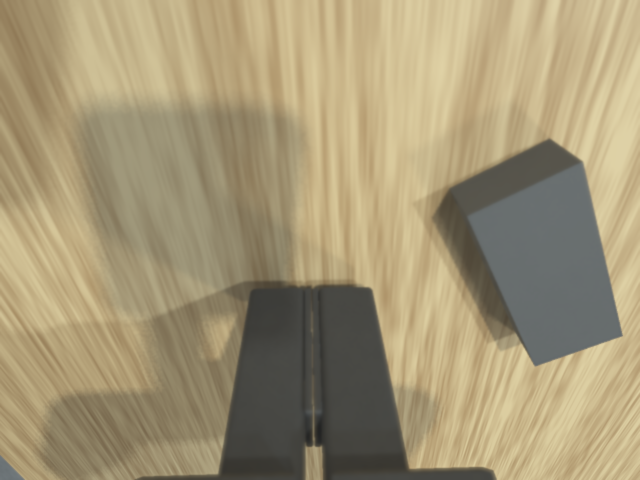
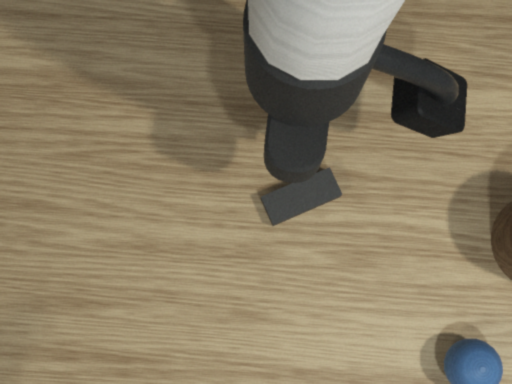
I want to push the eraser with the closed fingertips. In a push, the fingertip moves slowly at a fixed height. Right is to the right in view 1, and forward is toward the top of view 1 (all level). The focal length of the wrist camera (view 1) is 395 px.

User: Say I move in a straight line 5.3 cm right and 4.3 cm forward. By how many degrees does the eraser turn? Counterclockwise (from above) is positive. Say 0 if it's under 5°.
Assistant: -57
